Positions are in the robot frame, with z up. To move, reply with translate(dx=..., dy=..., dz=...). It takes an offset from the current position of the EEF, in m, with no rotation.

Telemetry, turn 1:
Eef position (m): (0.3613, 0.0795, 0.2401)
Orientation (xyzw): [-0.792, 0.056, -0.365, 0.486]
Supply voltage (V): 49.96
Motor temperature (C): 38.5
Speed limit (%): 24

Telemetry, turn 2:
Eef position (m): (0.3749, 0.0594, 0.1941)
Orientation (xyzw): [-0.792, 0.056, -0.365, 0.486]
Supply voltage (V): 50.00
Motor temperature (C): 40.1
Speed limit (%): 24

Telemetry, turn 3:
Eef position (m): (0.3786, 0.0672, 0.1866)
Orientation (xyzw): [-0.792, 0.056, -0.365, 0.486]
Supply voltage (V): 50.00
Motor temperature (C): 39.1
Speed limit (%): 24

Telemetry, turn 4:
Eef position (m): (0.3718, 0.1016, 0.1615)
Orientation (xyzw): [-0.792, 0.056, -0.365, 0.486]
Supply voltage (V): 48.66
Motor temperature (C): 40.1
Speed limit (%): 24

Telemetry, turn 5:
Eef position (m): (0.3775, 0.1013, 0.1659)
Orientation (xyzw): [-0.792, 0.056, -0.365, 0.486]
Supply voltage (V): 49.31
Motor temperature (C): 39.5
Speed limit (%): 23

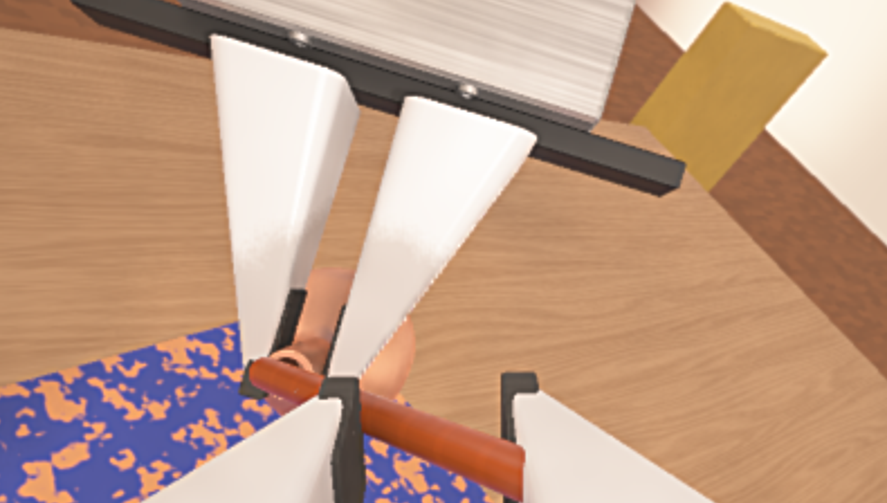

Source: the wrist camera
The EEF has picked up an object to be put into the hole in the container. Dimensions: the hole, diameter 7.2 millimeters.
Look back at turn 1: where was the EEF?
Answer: (0.3613, 0.0795, 0.2401)
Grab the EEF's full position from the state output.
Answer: (0.3775, 0.1013, 0.1659)
